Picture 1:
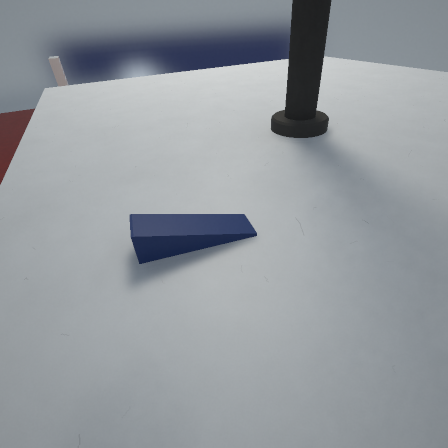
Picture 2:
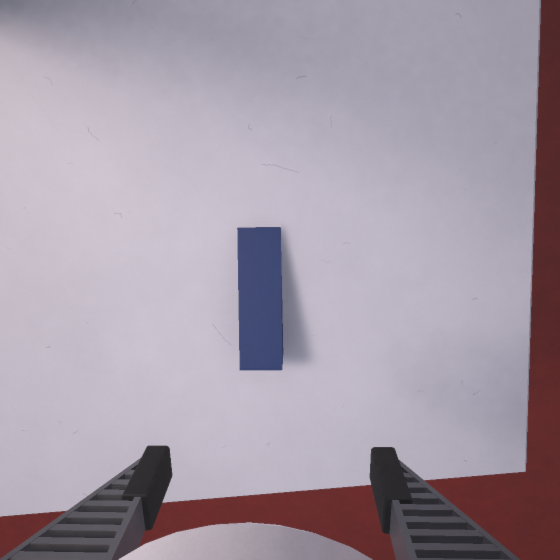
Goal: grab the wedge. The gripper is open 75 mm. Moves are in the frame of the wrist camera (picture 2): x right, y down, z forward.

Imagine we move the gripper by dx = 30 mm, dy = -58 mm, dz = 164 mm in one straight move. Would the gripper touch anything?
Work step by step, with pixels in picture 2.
Path of the gripper's tip: (269, 462) to (314, 293)
Height above the table: 170 mm to -4 mm
After 154 mm, a finger hits the wedge at (257, 313).
Answer: Yes.

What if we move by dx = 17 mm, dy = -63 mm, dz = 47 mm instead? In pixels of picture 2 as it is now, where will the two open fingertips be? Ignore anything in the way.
(230, 291) and (384, 290)

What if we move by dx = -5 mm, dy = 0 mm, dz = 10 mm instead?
(164, 451) and (351, 452)

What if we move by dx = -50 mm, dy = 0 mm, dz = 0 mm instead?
(41, 461) and (237, 462)

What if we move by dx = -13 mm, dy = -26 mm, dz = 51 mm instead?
(170, 366) and (321, 366)
